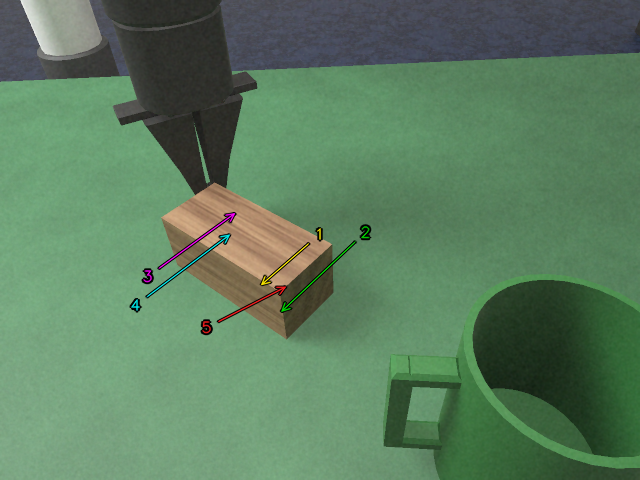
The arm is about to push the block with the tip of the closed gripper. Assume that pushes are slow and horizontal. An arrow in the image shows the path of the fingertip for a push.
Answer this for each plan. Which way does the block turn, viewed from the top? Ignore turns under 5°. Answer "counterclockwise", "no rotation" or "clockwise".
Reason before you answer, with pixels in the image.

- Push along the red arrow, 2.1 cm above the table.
Center of mass: [248, 255]
Path: [218, 321] to [285, 287]
Looking along the push, its line passes 3.8 cm right of the center of mass.
Pushing on the right turns it counterclockwise.
Answer: counterclockwise
